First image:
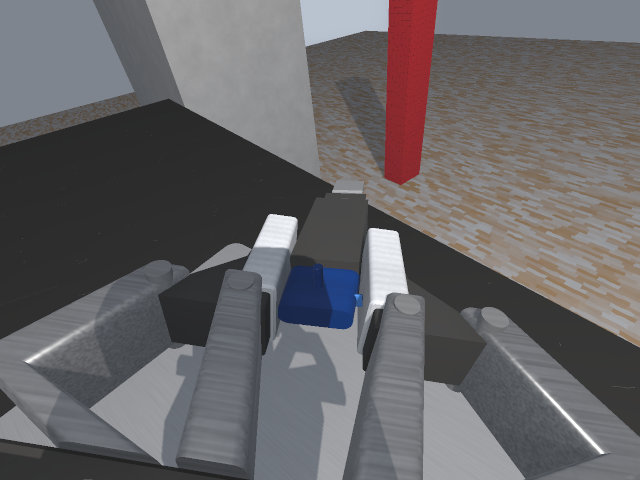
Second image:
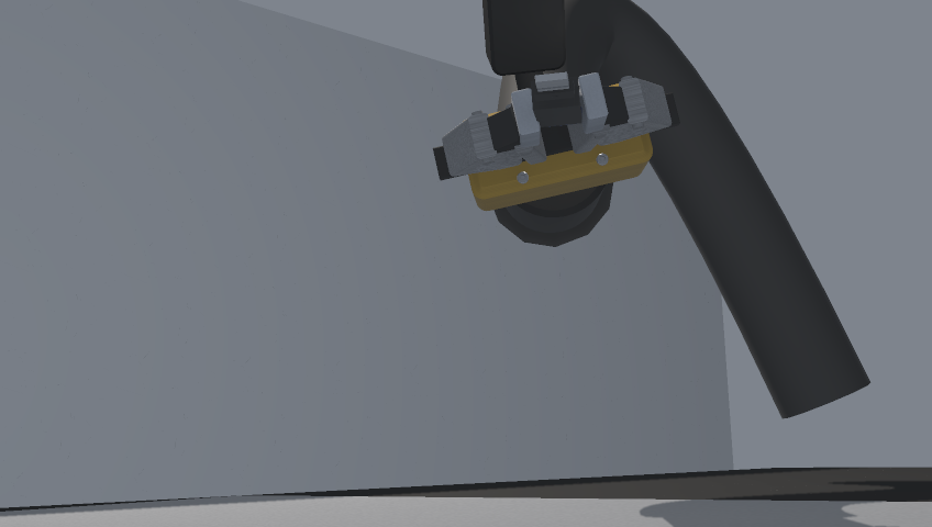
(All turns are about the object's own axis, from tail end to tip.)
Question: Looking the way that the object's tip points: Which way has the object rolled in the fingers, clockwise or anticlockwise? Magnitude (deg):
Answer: 9° anticlockwise
